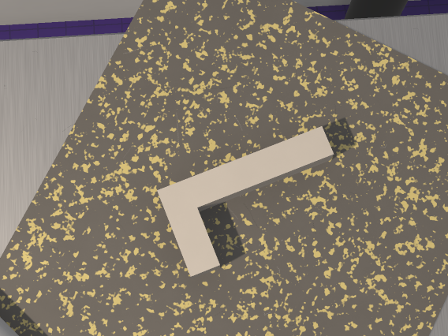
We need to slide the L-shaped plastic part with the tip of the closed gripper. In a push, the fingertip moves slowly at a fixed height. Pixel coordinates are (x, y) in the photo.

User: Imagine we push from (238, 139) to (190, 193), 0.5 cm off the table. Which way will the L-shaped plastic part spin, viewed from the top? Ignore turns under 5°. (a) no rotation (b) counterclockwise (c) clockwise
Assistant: b
